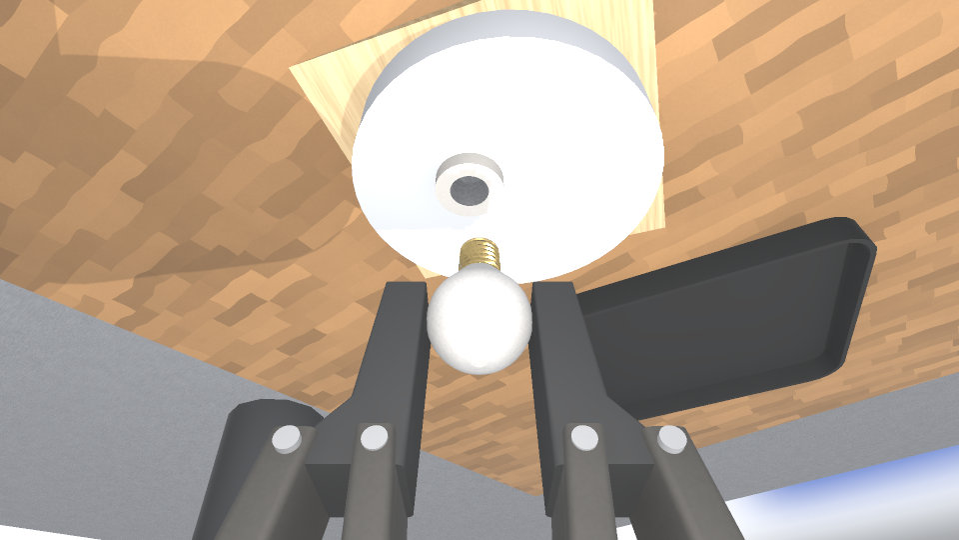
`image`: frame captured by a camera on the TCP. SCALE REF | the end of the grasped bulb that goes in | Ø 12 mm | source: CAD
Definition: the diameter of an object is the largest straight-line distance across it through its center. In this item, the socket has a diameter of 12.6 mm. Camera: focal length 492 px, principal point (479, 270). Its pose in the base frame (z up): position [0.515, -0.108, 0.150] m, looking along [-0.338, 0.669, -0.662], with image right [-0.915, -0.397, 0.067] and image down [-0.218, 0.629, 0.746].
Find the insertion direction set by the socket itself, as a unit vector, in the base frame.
[-0.05, -0.05, -1.00]
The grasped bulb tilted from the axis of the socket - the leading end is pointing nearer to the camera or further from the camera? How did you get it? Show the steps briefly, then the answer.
If it were straight, the grasped bulb would be seen about 48° from end-on
It's seen about 38° from end-on
Its rear end leans 48 - 38 = 10° nearer to the camera, so its leading end points further from the camera
Answer: Further
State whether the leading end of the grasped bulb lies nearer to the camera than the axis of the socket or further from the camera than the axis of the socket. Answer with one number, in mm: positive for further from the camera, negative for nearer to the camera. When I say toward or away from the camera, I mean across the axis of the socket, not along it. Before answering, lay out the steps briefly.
Leading end at (479, 252), socket at (469, 191)
Gap along the axis ≈ 25.5 mm
Pushed straight in, it lands at (479, 194)
Its miss has a component of 3.2 px further from the camera
Scale that way ≈ 2.35 px/mm
Offset = 3.2 / 2.35 = 1.4 mm
Answer: +1.4
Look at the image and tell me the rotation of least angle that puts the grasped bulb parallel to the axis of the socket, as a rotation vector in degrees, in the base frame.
[-9, -4, 1]
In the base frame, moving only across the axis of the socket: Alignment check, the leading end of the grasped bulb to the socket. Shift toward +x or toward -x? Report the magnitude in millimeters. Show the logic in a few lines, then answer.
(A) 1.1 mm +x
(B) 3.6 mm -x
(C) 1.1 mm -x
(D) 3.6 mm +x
Move to the right ≈ -3.3 mm, along [-0.92, -0.38, 0.07]
Move further from the camera ≈ -1.4 mm, along [-0.38, 0.92, -0.02]
x: -3.3 × -0.92 + -1.4 × -0.38 = 3.6 mm
Answer: D
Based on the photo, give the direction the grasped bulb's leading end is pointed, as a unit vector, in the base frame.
[-0.12, 0.10, -0.99]
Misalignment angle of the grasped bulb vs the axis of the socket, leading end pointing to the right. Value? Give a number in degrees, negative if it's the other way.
0
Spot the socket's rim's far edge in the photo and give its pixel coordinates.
(469, 205)
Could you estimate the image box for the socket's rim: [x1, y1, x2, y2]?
[450, 176, 488, 205]
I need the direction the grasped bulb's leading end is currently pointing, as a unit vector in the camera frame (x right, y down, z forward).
[0.00, -0.65, 0.76]
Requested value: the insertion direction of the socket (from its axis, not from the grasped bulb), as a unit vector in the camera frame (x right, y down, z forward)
[0.00, -0.76, 0.65]
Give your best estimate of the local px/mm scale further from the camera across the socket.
2.4
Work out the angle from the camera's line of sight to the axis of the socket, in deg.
41 degrees
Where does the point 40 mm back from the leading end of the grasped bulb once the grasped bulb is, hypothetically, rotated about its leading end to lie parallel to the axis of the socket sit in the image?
(479, 375)
